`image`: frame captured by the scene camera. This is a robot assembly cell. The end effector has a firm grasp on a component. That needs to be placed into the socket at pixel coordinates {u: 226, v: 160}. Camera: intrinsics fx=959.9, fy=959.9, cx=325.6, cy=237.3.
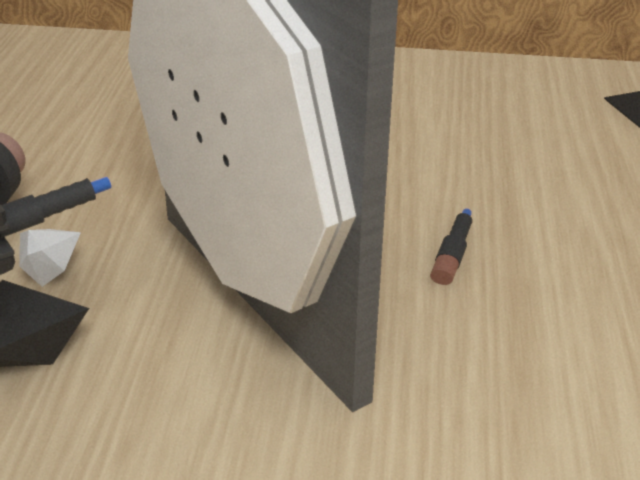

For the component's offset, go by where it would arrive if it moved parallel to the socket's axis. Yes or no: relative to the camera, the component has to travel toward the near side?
Yes
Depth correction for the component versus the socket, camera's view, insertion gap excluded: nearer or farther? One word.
nearer
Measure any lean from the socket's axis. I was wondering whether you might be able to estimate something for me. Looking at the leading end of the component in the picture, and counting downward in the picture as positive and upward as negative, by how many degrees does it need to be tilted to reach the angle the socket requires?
+1.9°
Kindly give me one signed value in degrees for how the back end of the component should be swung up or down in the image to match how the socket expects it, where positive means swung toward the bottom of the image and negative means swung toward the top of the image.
-1.9°
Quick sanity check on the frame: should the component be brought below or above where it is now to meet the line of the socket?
Below
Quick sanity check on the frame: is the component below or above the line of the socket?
Above
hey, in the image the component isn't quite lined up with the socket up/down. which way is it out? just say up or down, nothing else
up
